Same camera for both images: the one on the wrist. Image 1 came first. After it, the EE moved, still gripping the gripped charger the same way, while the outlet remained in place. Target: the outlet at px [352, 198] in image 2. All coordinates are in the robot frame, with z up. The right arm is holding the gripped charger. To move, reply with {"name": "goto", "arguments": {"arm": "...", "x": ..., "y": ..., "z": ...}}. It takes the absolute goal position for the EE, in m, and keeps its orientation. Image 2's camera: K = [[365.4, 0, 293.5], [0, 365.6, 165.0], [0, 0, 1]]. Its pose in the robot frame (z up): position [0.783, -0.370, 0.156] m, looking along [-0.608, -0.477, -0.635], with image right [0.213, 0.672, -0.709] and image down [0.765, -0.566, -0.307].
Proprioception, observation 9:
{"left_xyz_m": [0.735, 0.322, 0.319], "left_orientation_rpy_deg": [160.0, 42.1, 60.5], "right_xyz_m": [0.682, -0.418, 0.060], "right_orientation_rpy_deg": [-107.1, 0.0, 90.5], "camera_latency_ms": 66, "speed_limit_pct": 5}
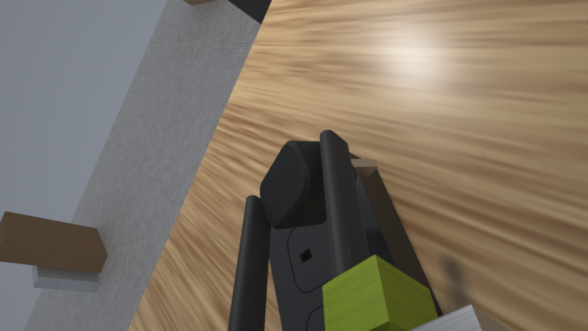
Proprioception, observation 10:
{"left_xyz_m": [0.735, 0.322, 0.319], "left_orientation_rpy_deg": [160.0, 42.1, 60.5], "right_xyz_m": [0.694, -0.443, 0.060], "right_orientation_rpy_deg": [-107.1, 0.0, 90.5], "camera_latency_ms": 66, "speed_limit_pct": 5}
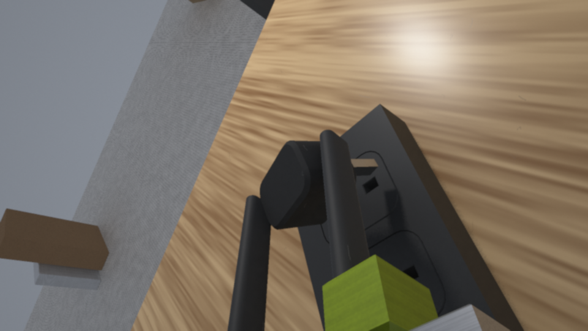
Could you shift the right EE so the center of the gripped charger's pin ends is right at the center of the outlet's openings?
{"name": "goto", "arguments": {"arm": "right", "x": 0.696, "y": -0.452, "z": 0.055}}
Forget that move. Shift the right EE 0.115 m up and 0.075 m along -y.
{"name": "goto", "arguments": {"arm": "right", "x": 0.694, "y": -0.518, "z": 0.175}}
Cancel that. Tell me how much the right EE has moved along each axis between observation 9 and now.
[0.012, -0.025, 0.000]
